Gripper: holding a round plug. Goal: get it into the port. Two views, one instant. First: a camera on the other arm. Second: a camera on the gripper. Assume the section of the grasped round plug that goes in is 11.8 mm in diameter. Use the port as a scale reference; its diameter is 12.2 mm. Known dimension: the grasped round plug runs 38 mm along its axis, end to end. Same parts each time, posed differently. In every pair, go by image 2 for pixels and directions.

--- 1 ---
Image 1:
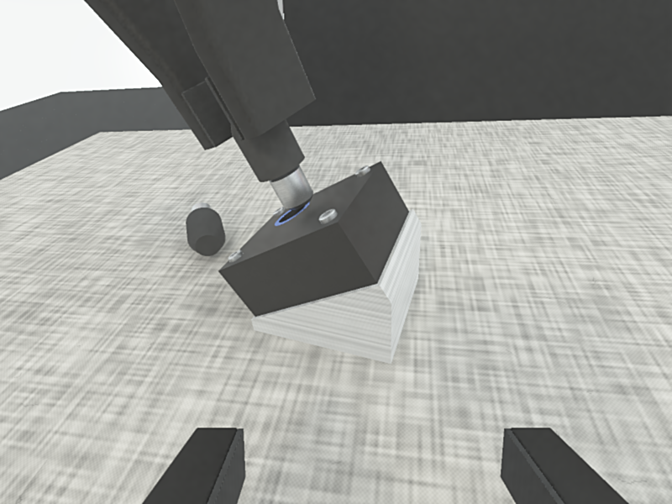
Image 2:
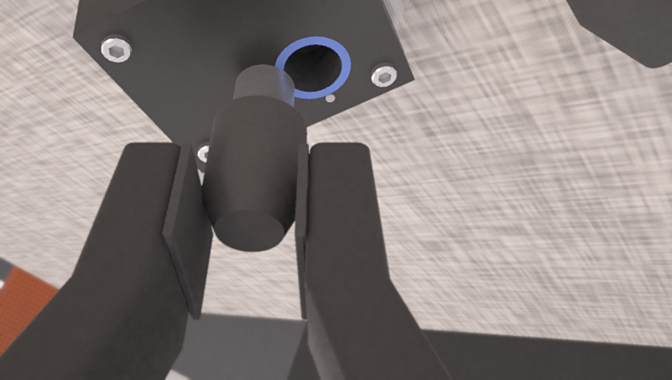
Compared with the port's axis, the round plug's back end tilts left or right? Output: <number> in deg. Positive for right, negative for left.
-9
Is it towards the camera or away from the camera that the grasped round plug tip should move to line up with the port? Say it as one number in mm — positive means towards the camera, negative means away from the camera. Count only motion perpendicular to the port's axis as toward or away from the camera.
-1.0
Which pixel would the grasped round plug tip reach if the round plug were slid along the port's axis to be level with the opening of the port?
(264, 73)

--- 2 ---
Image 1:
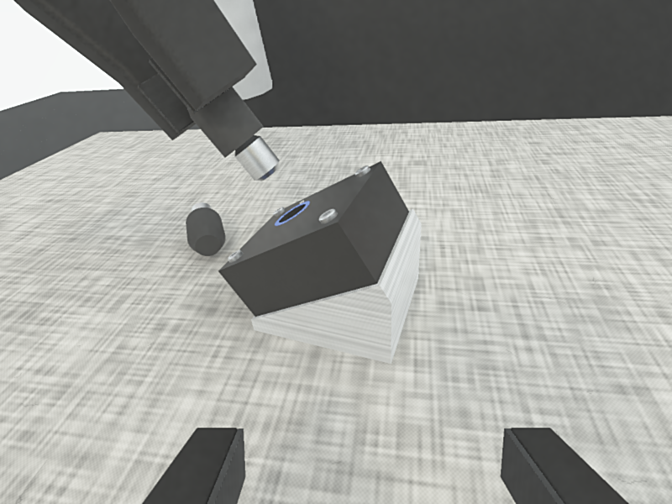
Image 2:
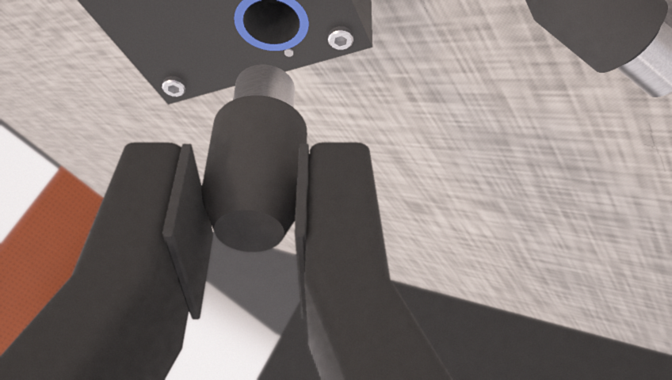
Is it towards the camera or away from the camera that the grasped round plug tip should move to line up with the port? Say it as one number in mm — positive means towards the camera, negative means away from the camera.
1.5
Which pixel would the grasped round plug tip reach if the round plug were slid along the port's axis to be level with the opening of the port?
(271, 28)

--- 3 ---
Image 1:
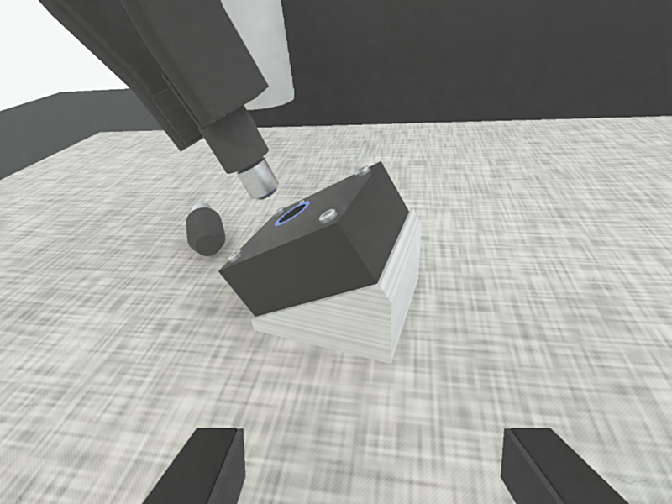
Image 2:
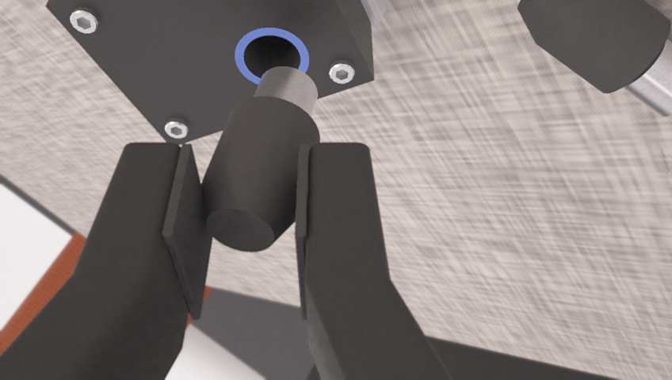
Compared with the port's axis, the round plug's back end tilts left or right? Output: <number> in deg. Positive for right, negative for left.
-10
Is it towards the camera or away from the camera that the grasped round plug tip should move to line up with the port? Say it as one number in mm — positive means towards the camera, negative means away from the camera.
-2.4
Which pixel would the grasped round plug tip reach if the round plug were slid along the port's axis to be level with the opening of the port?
(292, 52)

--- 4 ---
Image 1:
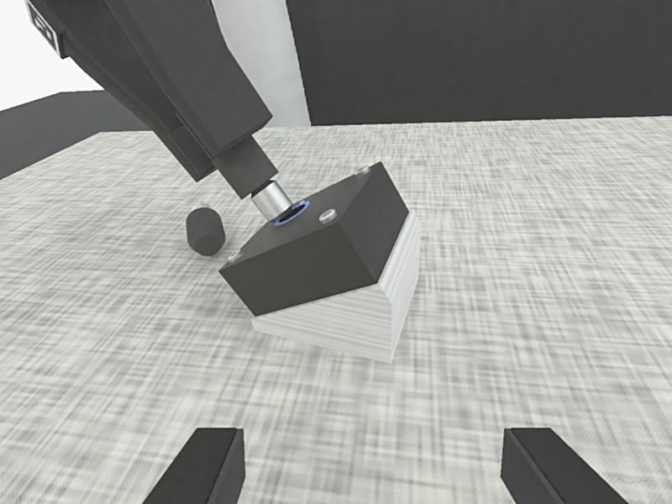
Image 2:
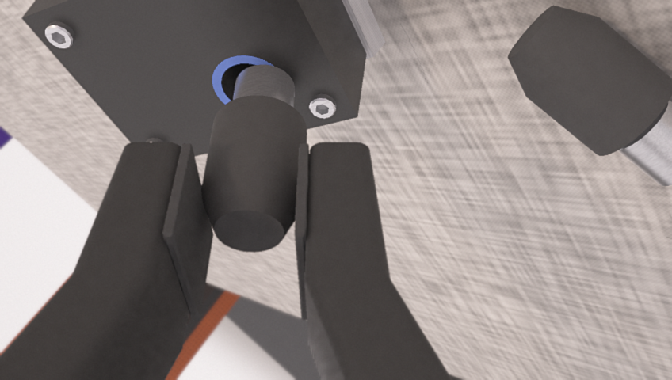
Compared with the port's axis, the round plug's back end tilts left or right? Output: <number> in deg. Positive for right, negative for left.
7
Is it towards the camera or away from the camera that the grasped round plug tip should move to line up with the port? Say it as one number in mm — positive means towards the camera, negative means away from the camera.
-3.0
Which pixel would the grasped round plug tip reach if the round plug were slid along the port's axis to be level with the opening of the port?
(266, 80)
